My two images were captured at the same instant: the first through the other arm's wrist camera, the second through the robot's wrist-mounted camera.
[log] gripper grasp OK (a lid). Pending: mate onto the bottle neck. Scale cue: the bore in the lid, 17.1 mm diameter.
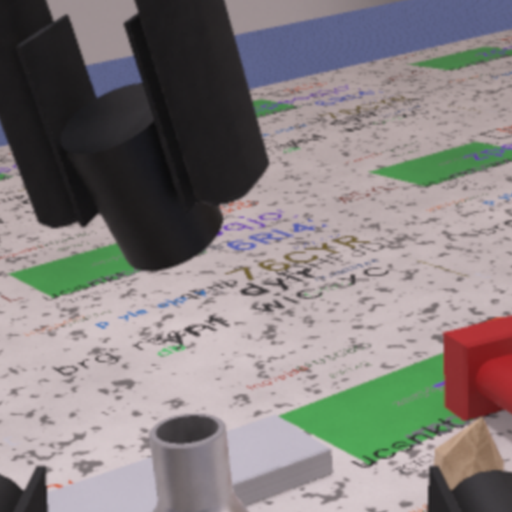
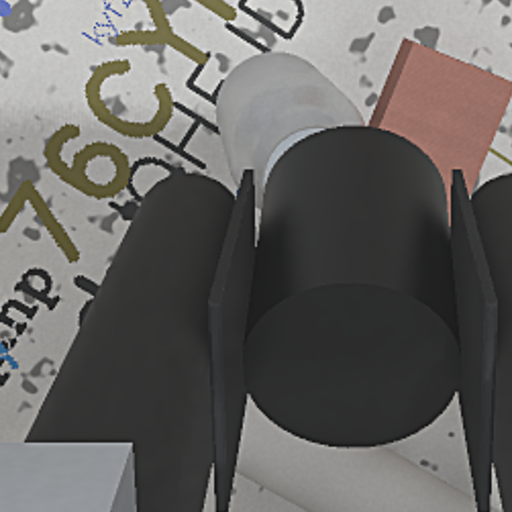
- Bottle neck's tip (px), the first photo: (187, 429)
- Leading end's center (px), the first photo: (174, 236)
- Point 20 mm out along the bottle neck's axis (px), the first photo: (176, 341)
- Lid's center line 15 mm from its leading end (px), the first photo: (143, 176)
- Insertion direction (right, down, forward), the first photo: [0.09, 0.89, 0.45]
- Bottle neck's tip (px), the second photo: (316, 180)
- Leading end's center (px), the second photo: (354, 202)
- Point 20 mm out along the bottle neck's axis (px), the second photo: (334, 210)
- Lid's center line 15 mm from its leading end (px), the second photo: (353, 282)
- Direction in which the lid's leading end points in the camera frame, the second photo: [0.01, -0.53, 0.85]
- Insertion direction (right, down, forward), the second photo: [-0.15, -0.17, 0.97]
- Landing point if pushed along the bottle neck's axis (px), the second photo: (314, 143)
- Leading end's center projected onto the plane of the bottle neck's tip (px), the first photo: (196, 417)
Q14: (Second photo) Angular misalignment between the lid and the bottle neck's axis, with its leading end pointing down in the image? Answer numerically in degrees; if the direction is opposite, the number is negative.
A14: -22.1
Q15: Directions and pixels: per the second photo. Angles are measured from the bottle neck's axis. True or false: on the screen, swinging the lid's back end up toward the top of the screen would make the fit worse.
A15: False
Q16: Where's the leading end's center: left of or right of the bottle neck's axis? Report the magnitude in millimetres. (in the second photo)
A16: 0.4 mm left
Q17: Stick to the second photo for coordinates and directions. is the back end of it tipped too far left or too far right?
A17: left
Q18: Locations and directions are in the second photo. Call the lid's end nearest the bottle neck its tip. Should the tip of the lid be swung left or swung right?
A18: It should be swung left.
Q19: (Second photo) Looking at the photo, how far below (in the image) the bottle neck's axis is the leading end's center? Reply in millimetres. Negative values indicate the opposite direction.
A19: -5.6
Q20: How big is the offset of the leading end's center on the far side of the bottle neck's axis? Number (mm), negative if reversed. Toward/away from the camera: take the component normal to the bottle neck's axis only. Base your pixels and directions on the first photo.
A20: 5.1
